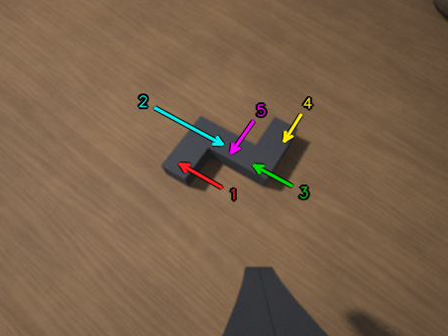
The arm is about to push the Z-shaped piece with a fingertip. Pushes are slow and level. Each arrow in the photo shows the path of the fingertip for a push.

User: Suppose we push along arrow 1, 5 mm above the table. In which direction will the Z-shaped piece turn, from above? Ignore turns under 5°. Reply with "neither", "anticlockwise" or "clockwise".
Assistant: clockwise
